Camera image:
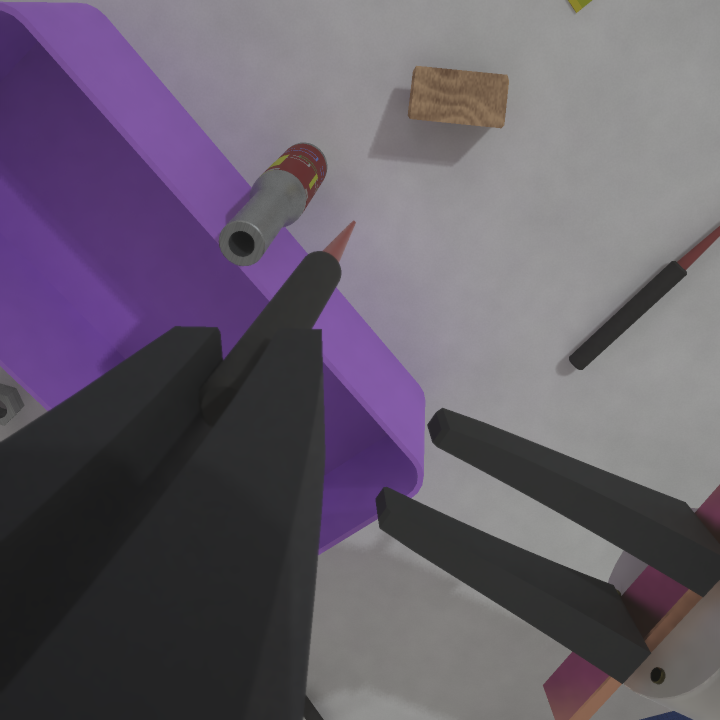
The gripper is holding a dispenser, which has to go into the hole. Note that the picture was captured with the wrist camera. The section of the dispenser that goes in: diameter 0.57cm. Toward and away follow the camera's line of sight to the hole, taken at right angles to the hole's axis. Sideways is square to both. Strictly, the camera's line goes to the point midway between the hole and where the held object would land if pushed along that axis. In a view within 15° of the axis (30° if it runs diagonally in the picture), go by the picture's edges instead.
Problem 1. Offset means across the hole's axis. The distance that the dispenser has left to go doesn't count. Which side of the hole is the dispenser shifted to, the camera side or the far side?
The camera side, 31 mm.
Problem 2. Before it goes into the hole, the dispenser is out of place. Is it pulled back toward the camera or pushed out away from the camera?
Pulled back
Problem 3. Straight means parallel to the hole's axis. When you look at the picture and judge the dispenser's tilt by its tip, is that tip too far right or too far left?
The tip is too far right.
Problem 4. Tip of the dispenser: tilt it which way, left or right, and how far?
4° to the left
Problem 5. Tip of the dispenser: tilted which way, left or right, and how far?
4° to the right
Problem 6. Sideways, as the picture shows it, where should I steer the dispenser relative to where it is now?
Further left
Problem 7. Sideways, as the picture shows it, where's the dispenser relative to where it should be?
Too far right
